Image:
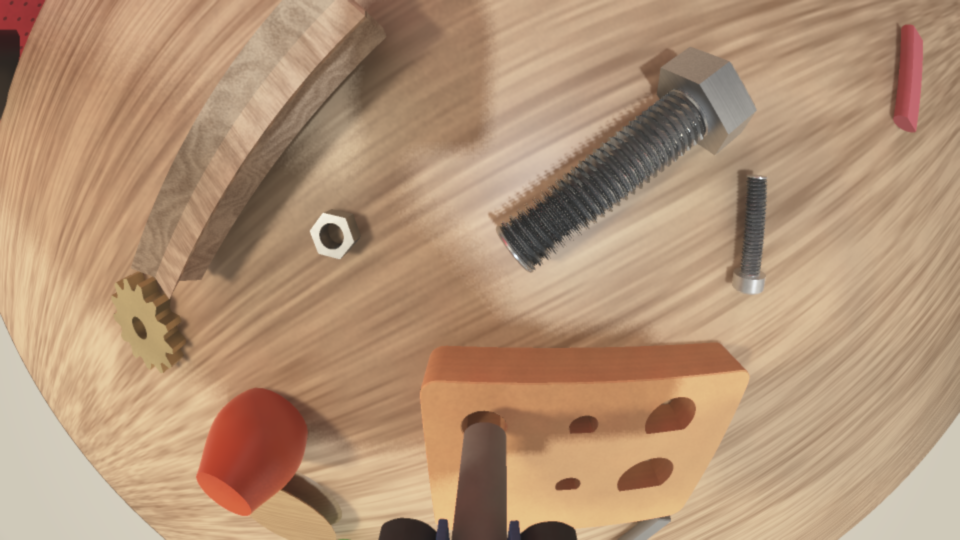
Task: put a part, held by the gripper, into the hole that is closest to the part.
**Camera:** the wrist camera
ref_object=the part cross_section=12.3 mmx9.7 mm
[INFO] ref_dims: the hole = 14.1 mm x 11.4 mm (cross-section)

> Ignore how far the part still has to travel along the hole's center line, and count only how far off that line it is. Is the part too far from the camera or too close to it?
Too close to the camera, by 4.4 mm.
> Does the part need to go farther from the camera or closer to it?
Farther from the camera, by 4.4 mm.
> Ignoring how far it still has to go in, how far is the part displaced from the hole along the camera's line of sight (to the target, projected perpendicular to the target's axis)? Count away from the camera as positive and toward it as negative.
-4.4 mm
